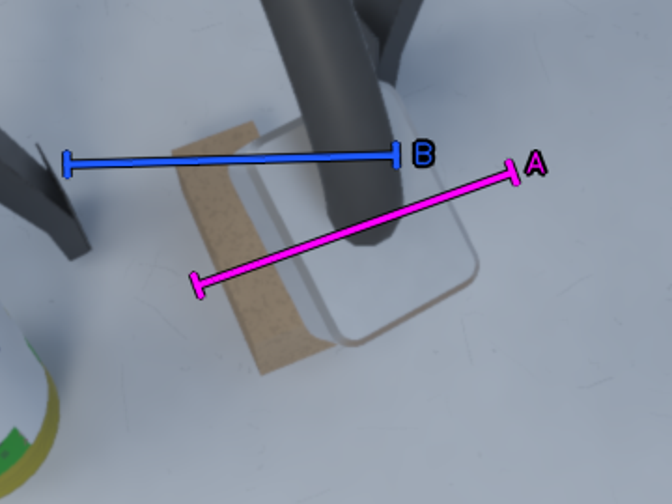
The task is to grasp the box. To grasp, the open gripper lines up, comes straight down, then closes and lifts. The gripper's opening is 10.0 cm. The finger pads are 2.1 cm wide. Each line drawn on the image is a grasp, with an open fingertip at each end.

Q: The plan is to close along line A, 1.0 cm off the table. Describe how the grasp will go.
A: It's held firmly, and lifts cleanly.
